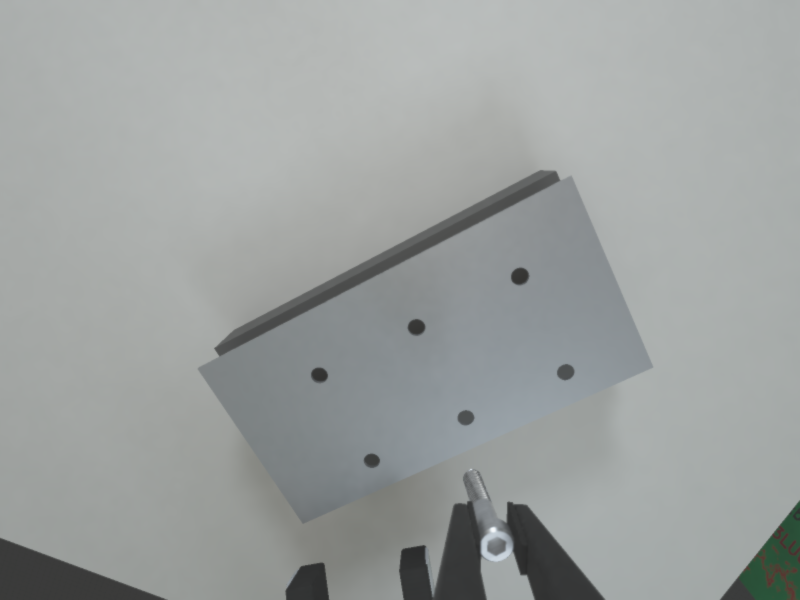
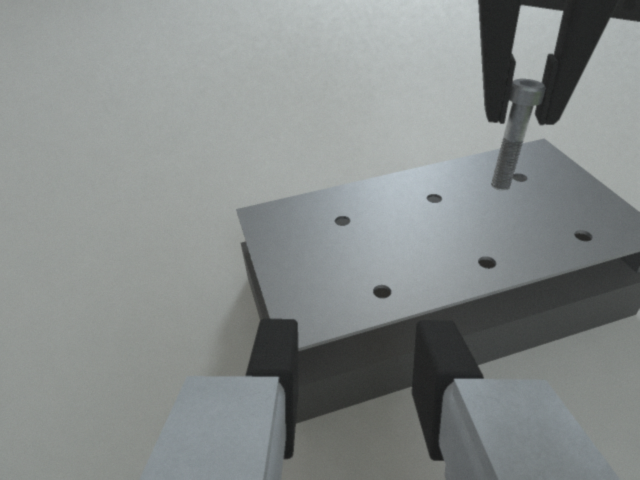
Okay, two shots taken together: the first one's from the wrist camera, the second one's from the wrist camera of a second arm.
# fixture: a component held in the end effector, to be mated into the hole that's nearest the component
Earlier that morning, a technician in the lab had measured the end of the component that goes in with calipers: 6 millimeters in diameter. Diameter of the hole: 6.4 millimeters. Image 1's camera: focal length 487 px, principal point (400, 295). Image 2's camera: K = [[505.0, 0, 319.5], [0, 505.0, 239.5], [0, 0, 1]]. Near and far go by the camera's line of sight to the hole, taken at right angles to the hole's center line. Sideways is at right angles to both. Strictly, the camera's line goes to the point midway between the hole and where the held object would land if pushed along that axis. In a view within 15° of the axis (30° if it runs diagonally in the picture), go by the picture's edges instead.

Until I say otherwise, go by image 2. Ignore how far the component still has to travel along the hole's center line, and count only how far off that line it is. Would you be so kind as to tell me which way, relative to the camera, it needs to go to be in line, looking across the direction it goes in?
Away from the camera

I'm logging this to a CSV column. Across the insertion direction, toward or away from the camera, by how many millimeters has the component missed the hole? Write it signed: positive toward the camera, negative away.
1.8

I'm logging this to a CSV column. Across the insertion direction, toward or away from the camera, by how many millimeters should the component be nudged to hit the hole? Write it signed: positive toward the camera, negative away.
-1.8

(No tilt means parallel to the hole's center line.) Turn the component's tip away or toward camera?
away

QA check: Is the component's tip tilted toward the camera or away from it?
The tip is tilted 7° toward the camera.

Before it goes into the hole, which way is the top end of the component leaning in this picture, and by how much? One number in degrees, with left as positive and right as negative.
-2°

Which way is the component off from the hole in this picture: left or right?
left
